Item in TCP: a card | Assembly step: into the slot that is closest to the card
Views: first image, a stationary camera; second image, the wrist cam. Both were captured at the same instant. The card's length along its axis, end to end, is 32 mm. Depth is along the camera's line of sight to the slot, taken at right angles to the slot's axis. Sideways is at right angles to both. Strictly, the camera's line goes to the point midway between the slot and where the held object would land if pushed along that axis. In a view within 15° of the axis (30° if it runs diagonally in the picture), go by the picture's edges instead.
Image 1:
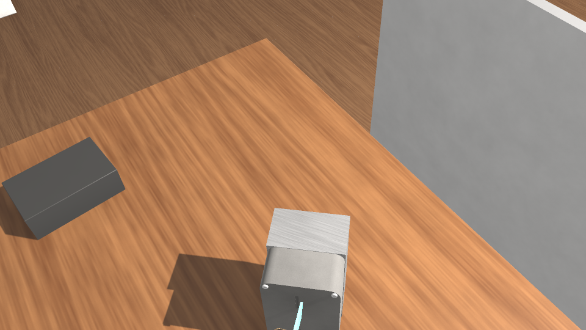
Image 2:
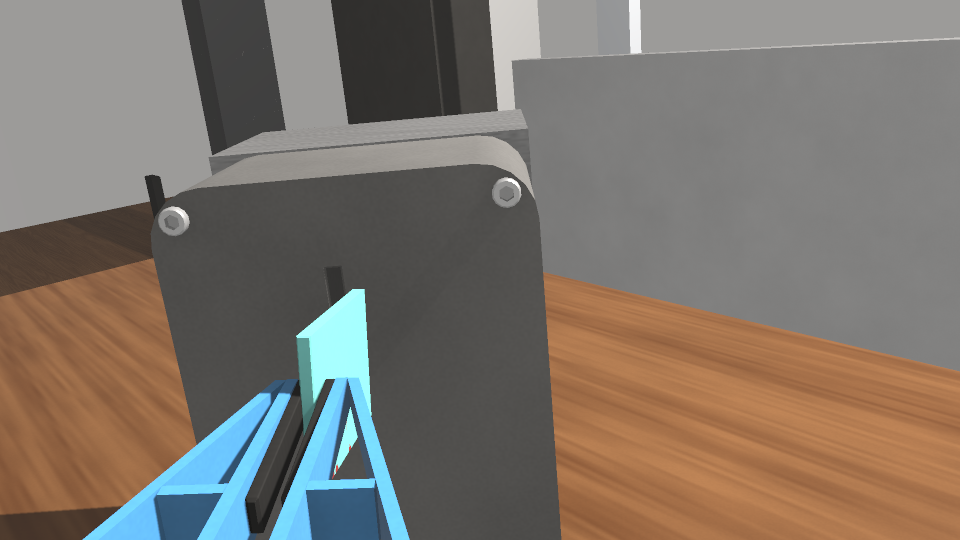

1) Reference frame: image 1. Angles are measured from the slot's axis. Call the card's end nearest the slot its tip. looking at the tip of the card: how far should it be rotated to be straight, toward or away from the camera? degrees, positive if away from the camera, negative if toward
-7°
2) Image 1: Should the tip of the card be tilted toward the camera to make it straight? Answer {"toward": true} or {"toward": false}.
{"toward": true}
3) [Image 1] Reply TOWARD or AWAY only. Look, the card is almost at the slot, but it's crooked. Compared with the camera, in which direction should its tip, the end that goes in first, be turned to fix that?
TOWARD
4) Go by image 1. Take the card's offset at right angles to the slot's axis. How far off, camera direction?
2 mm too far from the camera.
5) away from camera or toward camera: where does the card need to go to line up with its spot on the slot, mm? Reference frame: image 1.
toward camera, 2 mm
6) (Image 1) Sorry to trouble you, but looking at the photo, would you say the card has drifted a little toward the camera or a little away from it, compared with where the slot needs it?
away
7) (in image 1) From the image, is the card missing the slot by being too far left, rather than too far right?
No
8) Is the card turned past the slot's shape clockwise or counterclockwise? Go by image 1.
clockwise
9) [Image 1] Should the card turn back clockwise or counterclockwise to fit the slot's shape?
counterclockwise
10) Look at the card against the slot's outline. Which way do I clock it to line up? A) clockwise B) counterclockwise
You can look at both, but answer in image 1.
B
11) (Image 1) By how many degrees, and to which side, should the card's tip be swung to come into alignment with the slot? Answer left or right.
4 degrees, left
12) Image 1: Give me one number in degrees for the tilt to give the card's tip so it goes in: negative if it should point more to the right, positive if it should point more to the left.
+4°
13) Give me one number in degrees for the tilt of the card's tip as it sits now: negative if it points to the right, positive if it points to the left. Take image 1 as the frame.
-4°
